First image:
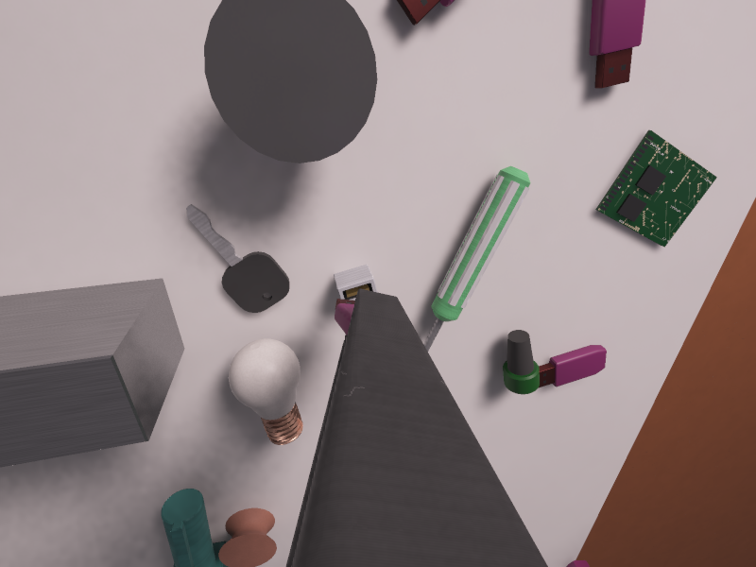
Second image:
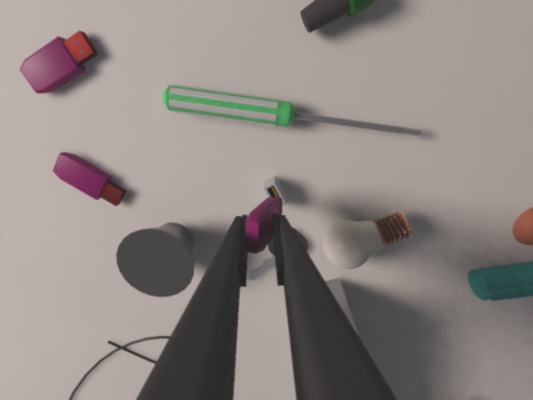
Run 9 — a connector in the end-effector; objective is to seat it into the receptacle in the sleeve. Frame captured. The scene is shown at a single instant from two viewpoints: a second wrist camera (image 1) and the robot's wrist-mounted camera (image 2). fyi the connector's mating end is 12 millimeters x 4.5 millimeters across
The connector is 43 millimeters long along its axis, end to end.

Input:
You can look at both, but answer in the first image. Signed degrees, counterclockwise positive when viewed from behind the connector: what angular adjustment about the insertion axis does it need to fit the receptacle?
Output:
+27.8
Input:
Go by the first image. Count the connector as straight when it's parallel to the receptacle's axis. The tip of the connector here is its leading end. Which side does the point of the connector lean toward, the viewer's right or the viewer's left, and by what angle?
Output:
The viewer's left, 10.5°
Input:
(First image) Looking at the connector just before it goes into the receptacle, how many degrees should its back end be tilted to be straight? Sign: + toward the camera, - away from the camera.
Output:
-10.4°
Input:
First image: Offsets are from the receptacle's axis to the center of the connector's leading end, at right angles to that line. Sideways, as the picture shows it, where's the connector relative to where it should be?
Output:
Too far left
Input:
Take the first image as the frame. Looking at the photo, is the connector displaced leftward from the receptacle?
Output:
Yes
